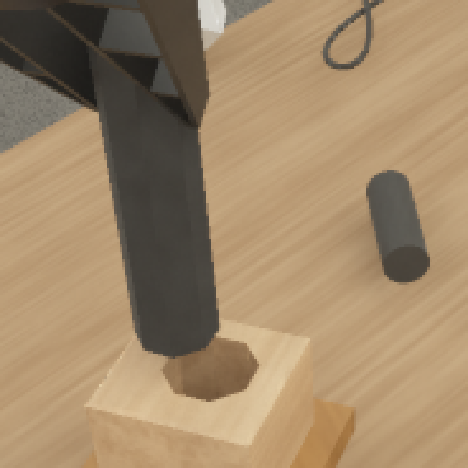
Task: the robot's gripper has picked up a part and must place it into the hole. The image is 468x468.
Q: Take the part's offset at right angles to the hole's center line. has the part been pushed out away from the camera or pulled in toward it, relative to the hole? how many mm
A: pushed out away from the camera, 10.3 mm
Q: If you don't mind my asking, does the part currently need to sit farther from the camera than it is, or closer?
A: closer
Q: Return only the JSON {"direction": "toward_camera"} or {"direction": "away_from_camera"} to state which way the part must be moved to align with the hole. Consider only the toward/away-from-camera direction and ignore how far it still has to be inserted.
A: {"direction": "toward_camera"}
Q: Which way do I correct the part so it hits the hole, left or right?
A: right
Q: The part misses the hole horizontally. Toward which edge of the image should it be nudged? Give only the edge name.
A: right
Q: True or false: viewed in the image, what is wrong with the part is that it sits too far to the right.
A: False
